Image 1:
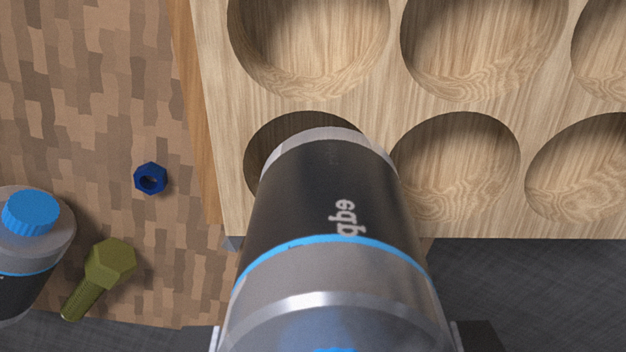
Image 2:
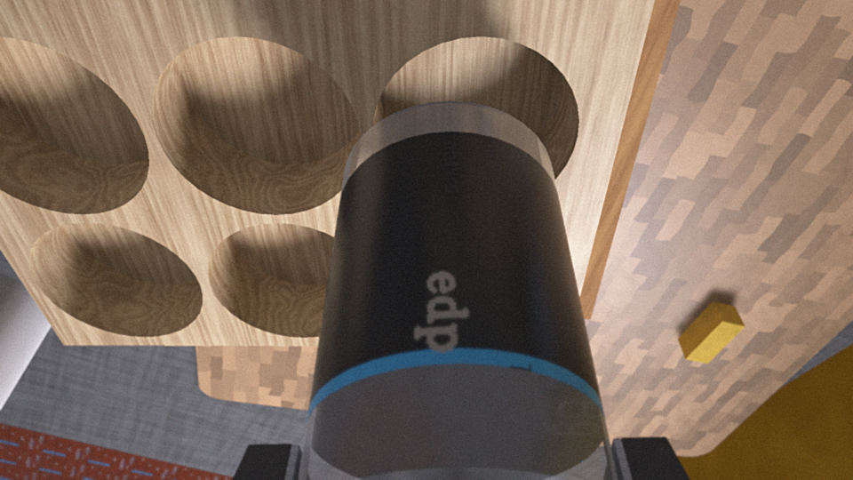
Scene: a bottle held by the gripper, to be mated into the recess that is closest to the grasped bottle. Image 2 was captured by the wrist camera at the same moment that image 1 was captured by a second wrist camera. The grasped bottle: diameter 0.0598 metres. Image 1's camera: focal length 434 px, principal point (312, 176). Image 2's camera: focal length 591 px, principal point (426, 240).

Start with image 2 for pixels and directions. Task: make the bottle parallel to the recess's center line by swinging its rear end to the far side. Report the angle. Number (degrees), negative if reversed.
-6

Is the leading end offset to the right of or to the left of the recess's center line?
left

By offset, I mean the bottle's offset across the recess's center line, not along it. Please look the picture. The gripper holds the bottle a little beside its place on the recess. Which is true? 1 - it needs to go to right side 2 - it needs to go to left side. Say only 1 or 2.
1

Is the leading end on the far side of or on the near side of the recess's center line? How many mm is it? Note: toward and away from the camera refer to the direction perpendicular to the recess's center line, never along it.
far side, 3.0 mm

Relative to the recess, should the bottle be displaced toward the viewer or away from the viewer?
Toward the viewer

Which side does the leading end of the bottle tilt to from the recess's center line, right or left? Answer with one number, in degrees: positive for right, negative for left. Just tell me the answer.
0
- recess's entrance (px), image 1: (309, 171)
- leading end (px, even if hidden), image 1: (328, 188)
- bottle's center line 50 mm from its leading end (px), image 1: (331, 264)
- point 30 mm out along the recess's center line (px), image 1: (308, 210)
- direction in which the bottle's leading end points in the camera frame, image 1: [0.01, -0.48, 0.88]
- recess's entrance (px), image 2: (475, 136)
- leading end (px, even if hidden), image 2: (447, 184)
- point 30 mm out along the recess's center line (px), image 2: (481, 195)
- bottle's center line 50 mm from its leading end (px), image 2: (451, 329)
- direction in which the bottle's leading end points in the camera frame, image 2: [0.01, -0.74, 0.67]
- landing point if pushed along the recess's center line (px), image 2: (446, 146)
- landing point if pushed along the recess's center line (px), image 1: (328, 164)
